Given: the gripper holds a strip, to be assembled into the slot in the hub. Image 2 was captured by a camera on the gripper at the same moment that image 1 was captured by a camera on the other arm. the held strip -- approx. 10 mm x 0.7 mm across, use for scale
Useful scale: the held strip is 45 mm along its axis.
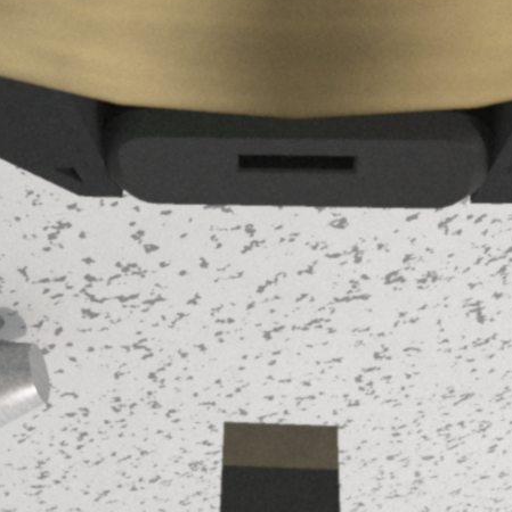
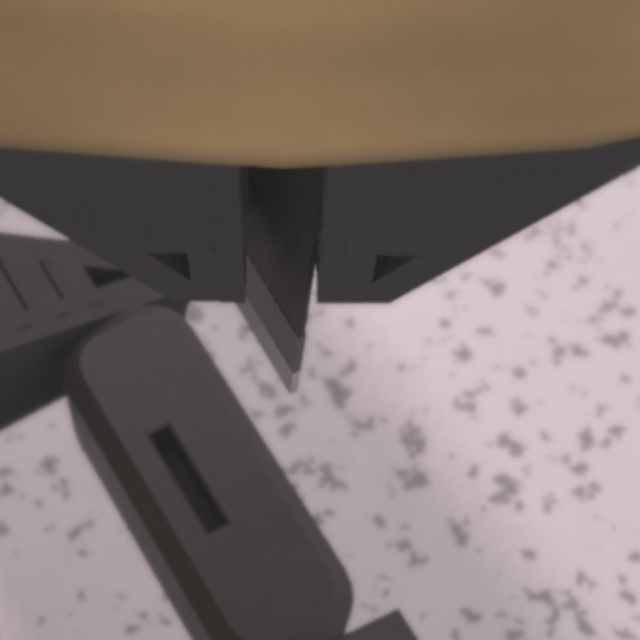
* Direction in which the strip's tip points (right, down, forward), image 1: [0.04, -0.82, 0.58]
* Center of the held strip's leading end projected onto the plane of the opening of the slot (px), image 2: x=254, y=452
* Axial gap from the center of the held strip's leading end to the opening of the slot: 24.7 mm
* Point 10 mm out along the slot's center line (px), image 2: x=186, y=439
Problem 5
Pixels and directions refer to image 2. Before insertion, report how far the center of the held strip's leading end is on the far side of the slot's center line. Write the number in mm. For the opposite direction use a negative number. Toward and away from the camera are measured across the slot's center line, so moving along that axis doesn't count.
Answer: 2.7
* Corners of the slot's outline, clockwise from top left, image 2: x=148, y=433, x=167, y=423, x=227, y=522, x=208, y=533
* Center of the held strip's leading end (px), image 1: x=280, y=425
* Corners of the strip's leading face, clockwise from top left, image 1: x=223, y=421, x=337, y=425, x=337, y=428, x=223, y=424
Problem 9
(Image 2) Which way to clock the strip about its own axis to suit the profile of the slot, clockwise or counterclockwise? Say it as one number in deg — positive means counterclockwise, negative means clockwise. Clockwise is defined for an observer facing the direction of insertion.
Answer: 2.3
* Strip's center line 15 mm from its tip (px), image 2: x=272, y=248
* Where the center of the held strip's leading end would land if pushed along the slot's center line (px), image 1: x=286, y=206
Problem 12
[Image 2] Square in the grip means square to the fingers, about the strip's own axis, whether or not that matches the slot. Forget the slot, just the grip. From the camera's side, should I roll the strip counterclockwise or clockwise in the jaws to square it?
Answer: clockwise
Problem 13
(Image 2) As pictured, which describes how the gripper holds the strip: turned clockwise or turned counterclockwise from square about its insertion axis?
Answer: It's held turned counterclockwise from square.
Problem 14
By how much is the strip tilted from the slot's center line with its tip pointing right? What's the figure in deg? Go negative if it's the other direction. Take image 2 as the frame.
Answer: -0.5
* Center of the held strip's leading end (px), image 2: x=263, y=342
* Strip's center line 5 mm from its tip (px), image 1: x=280, y=480
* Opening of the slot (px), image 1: x=295, y=164
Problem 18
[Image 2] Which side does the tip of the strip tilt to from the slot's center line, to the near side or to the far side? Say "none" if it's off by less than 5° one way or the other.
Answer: none
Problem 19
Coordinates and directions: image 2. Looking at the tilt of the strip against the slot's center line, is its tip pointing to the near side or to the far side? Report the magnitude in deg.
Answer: 1.4° to the near side
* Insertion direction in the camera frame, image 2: [0.04, 0.41, 0.91]
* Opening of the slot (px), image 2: x=187, y=477
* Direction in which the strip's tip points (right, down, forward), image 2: [0.03, 0.43, 0.90]
